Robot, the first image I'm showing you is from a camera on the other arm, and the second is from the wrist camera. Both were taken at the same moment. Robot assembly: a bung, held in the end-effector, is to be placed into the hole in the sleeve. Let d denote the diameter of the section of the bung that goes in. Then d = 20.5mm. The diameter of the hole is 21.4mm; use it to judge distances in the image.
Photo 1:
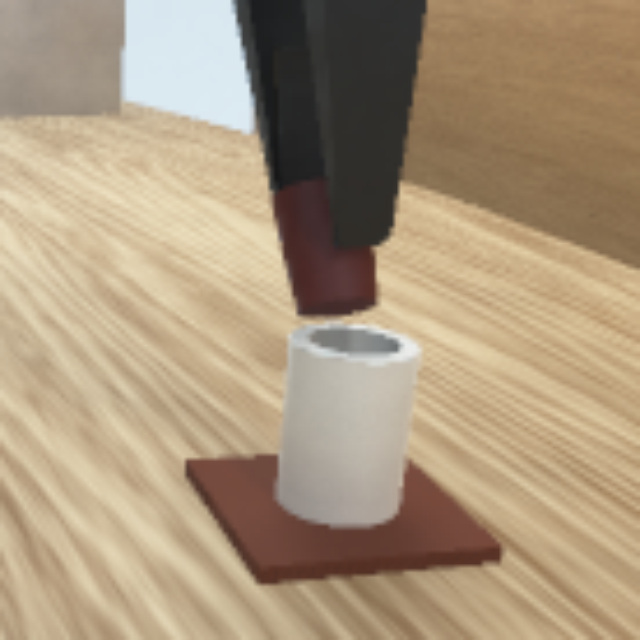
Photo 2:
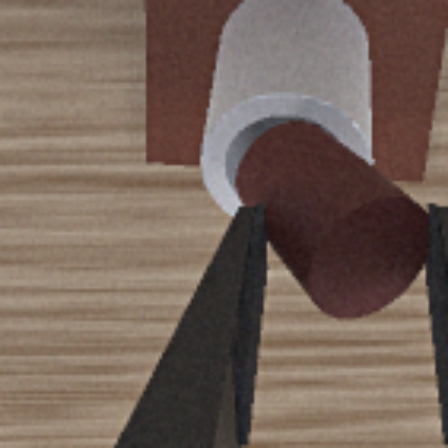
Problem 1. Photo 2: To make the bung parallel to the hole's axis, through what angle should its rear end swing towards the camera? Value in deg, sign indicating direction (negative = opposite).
-3
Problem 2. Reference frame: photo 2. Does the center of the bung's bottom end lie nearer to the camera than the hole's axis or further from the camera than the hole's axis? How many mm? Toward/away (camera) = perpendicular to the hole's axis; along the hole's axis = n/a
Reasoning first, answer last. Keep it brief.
Photo 2: leading end at (284, 169), hole at (286, 167)
Photo 1: leading end at (338, 308), hole at (355, 341)
Let g be the gap along the axis, d the offset away from photo 2's camera, and s the offset to the right in photo 2
s ≈ -0.3 mm
In photo 2 it looks 0.3 mm out along the axis: 0.57 g + 0.82 d = 0.3
In photo 1 it looks 6.8 mm out along the axis: 0.96 g + 0.11 d + 0.25 s = 6.8
Solving: g = 7.7 mm, d = -5.0 mm
Final answer: nearer, 5.0 mm
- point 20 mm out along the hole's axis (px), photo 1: (364, 256)
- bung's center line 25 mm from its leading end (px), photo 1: (320, 204)
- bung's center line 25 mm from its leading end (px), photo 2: (363, 250)
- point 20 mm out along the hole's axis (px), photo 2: (281, 239)
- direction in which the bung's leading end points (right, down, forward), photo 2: [-0.51, -0.50, 0.70]
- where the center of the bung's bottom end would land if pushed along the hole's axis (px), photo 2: (286, 142)
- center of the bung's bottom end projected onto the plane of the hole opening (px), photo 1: (334, 341)
